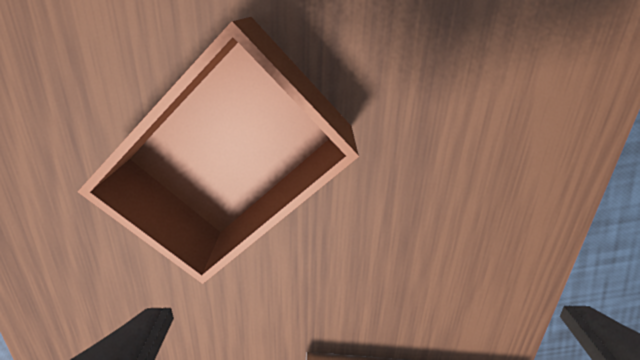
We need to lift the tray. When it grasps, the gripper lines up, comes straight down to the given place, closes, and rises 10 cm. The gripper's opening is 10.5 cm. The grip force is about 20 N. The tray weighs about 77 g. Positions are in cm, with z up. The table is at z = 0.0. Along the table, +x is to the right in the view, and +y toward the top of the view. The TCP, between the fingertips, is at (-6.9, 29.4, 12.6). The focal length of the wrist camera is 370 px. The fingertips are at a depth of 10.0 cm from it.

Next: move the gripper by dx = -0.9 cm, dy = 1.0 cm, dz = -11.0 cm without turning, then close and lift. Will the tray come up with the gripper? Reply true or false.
true

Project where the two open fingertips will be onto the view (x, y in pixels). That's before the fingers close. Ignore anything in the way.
(227, 139) and (426, 138)

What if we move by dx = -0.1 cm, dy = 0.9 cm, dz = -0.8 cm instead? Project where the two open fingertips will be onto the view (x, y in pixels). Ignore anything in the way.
(175, 268) and (549, 265)

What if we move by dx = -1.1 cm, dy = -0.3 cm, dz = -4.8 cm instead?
(191, 224) and (459, 222)

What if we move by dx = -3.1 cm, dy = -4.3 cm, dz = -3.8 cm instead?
(149, 318) and (402, 317)

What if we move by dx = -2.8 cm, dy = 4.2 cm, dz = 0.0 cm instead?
(13, 170) and (486, 167)
